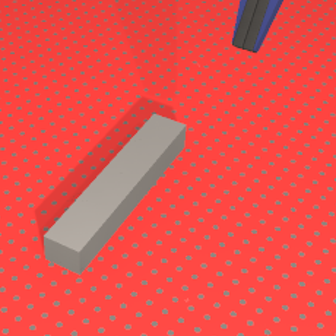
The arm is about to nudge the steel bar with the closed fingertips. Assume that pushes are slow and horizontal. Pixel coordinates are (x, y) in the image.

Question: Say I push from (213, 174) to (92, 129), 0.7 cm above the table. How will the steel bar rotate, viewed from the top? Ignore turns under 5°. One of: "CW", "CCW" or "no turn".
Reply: CCW
